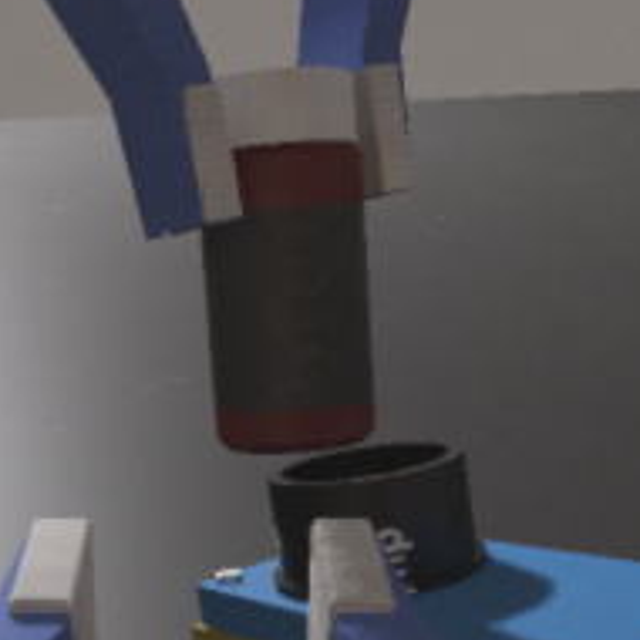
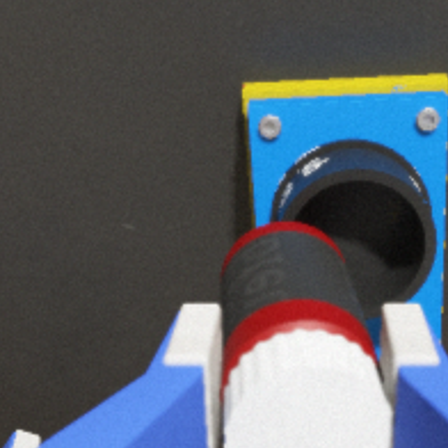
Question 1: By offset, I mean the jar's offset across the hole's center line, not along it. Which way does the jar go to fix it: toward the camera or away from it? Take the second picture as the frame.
Toward the camera, 3.1 mm.

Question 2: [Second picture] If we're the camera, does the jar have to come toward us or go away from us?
toward us

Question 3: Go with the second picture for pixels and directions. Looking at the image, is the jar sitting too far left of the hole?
Yes

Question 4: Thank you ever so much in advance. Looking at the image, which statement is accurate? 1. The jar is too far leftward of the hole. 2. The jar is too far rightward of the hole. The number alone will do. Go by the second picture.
1

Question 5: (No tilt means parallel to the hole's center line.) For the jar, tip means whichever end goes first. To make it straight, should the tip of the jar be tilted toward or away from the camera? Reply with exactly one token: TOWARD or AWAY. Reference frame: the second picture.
AWAY

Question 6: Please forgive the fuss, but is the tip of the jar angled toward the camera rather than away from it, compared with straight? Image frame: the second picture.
Yes

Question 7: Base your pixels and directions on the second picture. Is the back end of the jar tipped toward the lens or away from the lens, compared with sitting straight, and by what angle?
Away from the lens, 2.5°

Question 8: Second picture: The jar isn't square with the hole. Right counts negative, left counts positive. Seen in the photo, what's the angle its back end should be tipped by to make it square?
4.4°
